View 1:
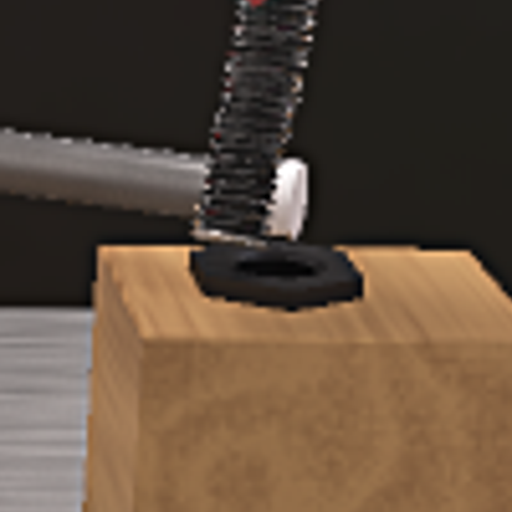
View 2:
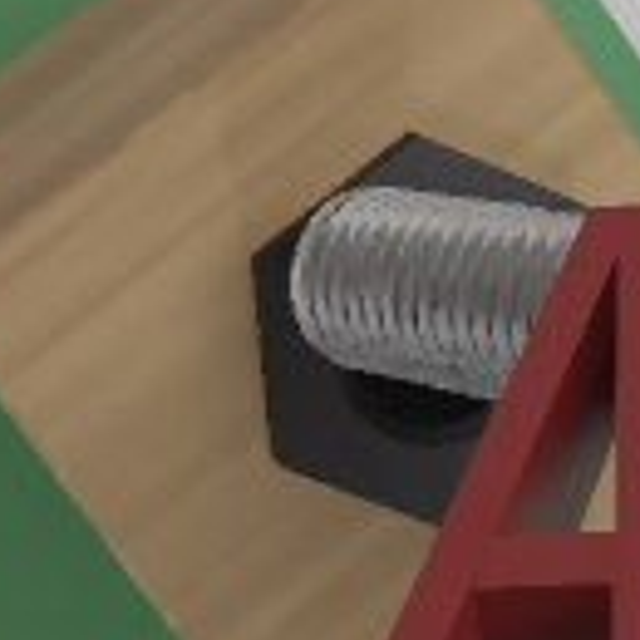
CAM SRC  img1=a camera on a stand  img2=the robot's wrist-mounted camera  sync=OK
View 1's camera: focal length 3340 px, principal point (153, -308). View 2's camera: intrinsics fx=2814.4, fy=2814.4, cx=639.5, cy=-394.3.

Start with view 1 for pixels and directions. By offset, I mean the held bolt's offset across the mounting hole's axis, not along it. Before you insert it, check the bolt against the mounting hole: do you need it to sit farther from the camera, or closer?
Farther
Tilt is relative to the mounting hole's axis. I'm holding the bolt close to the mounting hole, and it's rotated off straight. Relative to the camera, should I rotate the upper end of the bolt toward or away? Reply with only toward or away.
toward
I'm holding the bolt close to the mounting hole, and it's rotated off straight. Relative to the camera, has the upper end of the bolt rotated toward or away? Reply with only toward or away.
away
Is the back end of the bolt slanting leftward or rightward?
It slants rightward.
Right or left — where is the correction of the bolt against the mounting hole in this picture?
Right
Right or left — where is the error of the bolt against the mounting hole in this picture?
Left
